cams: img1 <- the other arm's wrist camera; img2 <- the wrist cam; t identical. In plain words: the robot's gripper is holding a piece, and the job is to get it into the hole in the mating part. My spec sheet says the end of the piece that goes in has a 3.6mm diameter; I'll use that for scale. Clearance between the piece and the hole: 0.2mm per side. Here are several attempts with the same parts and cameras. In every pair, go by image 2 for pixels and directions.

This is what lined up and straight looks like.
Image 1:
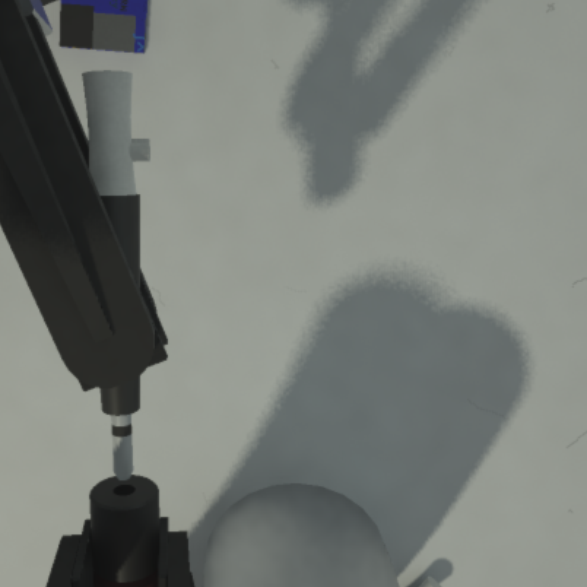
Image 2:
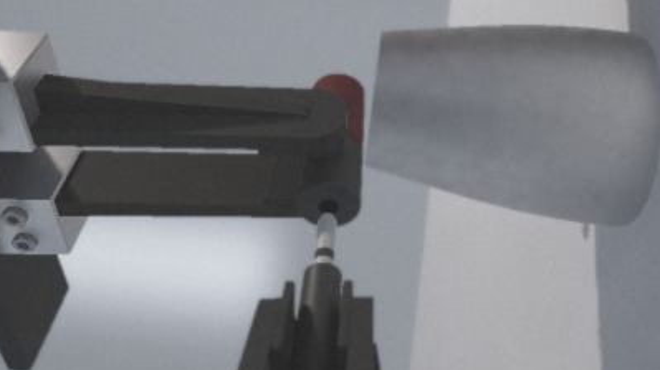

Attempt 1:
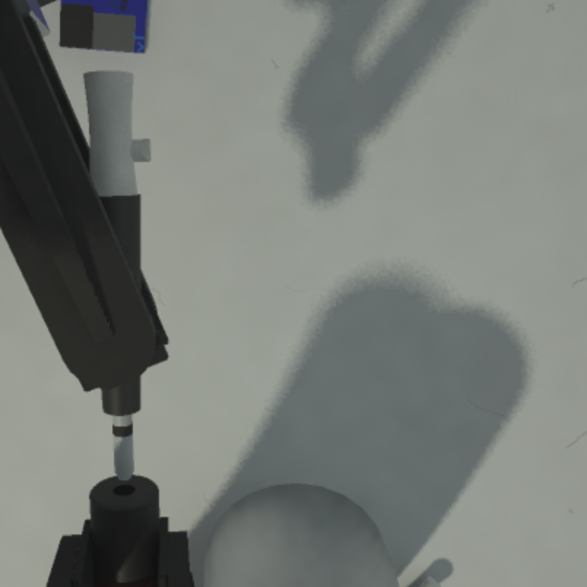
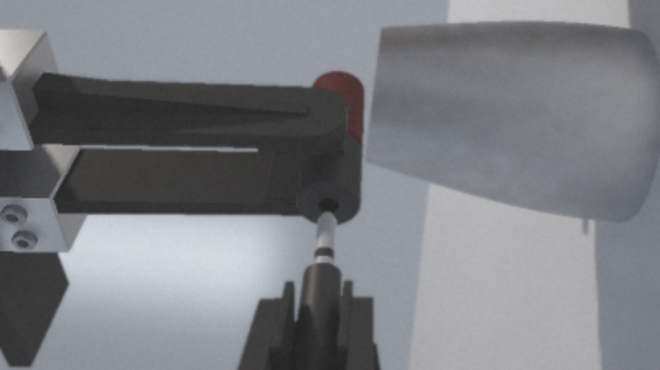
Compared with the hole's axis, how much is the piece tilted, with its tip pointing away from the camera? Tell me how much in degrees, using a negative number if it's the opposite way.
0
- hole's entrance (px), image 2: (328, 205)
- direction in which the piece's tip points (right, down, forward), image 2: [-0.03, -0.55, 0.83]

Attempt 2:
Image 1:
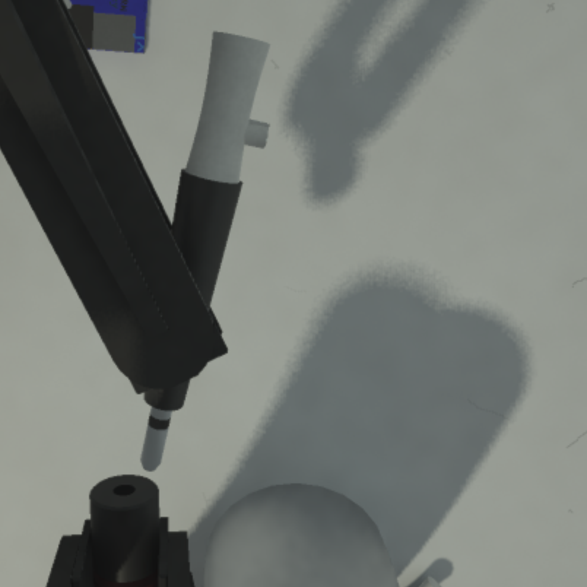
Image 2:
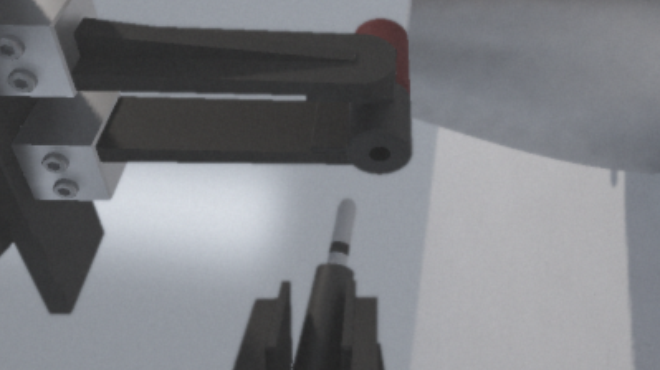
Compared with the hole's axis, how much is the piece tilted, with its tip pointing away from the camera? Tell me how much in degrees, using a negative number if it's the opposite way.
-13
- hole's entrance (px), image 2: (379, 154)
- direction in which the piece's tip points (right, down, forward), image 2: [0.12, -0.75, 0.65]
